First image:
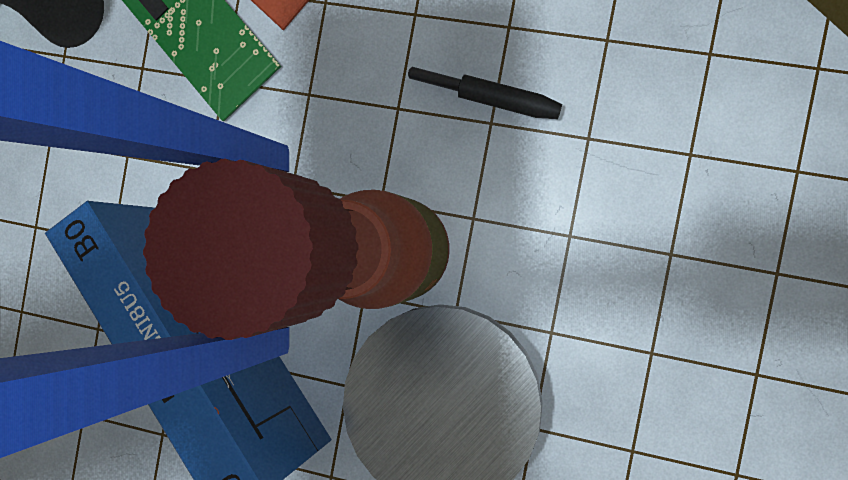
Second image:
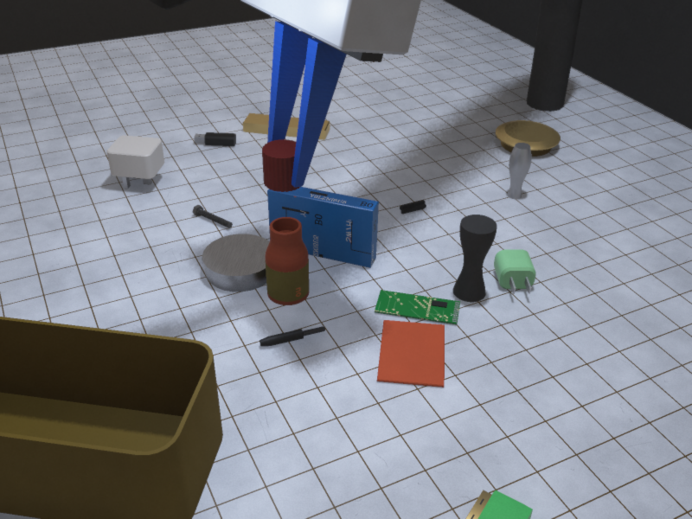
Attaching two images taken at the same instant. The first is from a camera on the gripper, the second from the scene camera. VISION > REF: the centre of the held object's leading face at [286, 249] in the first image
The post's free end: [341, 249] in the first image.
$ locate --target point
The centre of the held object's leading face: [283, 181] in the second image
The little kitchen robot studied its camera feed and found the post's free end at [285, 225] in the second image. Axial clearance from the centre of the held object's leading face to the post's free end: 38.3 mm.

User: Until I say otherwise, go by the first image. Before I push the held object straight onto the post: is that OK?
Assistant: Yes. It's lined up and straight, so guide it straight on.
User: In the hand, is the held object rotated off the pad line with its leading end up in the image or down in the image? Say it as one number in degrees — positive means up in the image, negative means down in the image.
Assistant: 0
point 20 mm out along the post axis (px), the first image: [316, 249]
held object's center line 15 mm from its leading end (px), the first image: [256, 249]
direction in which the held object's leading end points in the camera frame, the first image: [0.19, 0.00, 0.98]
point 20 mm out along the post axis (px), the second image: [284, 203]
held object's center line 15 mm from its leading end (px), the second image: [283, 163]
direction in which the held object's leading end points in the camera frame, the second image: [-0.02, 0.81, 0.58]
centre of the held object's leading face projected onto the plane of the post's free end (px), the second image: [285, 225]
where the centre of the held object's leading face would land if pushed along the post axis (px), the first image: [341, 249]
